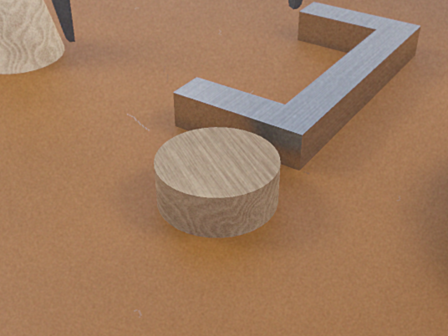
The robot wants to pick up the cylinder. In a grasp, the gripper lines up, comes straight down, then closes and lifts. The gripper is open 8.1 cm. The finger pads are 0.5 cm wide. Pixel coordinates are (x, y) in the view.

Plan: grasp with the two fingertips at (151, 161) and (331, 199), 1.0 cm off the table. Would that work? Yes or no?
Yes
